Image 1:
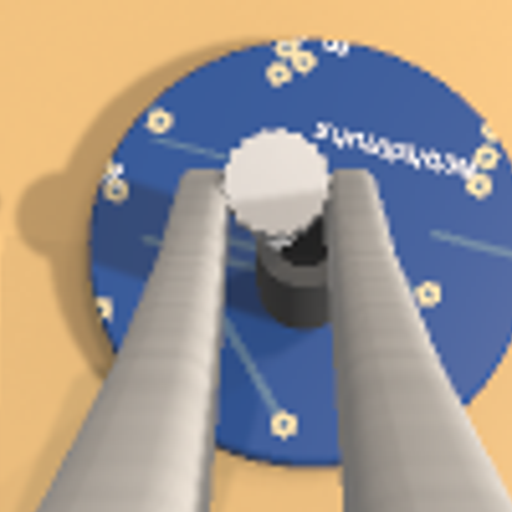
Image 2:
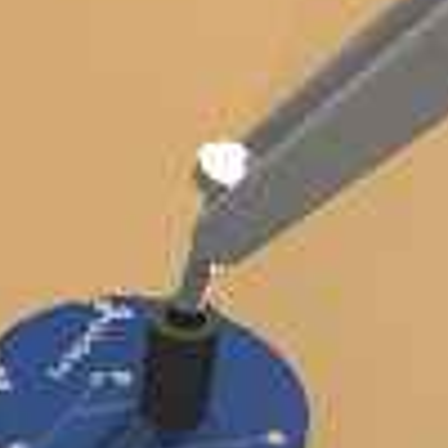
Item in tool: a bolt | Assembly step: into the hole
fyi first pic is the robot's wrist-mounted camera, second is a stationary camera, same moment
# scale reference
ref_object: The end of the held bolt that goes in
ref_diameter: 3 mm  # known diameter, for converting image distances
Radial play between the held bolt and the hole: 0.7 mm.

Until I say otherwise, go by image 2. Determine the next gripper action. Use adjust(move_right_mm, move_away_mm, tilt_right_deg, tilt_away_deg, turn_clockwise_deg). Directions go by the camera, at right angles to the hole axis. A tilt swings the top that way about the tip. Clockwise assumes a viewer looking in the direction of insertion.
adjust(0.1, 2.1, -8, 1, 0)
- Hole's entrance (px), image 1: [305, 239]
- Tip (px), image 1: [277, 227]
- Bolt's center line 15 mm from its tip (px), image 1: [276, 191]
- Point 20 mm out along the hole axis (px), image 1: [307, 148]
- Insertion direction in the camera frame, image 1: [0.00, 0.36, 0.93]
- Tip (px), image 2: [186, 304]
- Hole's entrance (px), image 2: [185, 317]
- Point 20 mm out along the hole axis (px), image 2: [206, 160]
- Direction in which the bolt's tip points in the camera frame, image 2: [-0.19, 0.69, 0.70]
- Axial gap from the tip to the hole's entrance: 3 mm
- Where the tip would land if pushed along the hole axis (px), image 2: [183, 329]
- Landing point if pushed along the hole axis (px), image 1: [278, 241]
